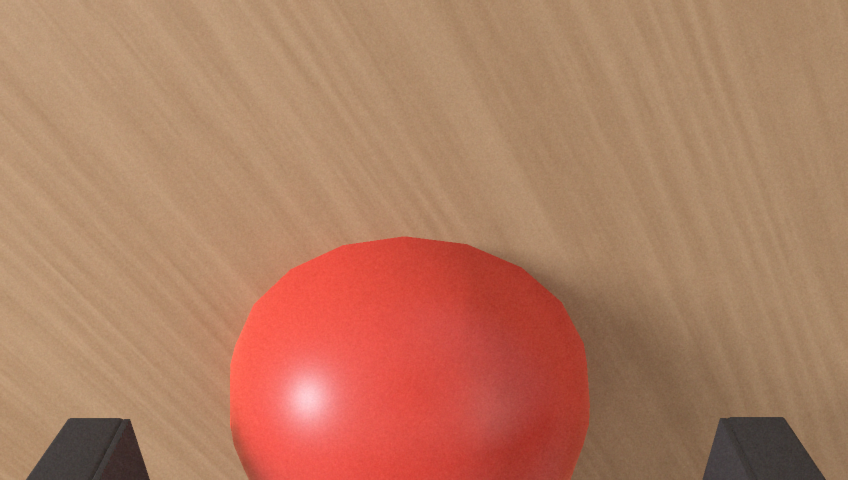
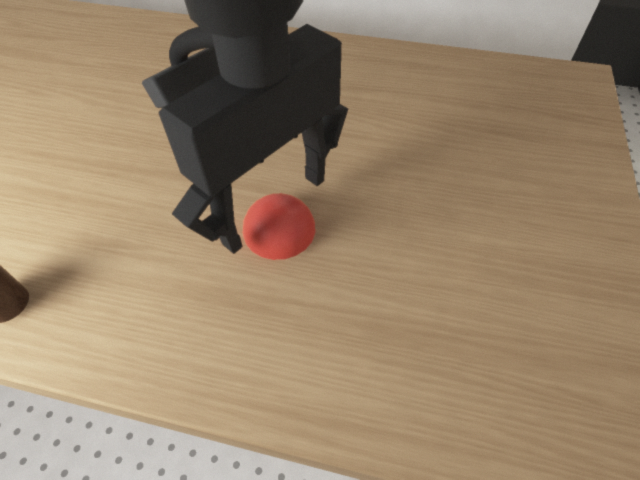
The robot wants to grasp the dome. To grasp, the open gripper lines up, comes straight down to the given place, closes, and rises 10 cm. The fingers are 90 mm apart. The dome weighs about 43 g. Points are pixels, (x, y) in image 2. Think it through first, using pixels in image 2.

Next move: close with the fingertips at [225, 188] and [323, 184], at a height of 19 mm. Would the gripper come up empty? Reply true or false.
Way in: clear.
Between the pads: nothing. They close 1 mm to the side of it.
Answer: true
